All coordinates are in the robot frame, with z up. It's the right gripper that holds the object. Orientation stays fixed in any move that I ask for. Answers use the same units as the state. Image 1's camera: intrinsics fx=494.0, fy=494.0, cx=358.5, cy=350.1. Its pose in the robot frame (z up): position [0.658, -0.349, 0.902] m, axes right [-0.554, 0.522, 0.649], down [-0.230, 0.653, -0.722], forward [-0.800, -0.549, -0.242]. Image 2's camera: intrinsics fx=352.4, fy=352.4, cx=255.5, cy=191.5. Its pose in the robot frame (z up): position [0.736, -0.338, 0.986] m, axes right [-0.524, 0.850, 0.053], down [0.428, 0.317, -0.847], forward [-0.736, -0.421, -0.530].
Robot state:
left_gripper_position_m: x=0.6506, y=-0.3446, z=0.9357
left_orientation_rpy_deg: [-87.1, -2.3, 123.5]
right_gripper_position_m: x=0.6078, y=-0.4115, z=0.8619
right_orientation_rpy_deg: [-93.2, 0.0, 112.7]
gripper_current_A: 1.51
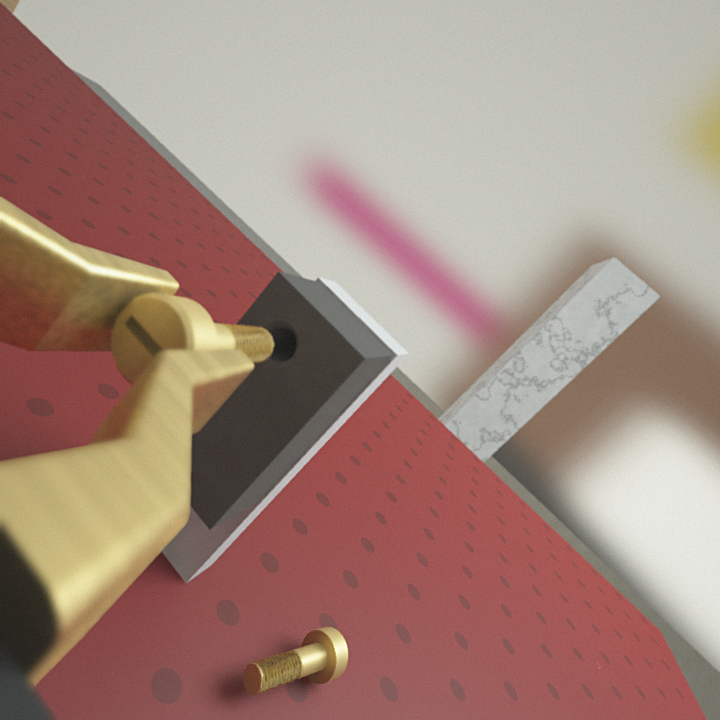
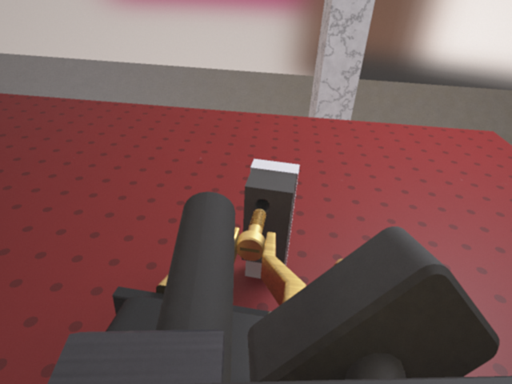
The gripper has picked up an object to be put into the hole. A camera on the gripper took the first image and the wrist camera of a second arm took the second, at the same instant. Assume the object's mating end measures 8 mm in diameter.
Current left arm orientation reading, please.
[-87.1, -2.3, 123.5]
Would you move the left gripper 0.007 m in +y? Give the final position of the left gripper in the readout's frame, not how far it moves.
x=0.6506, y=-0.3376, z=0.9357
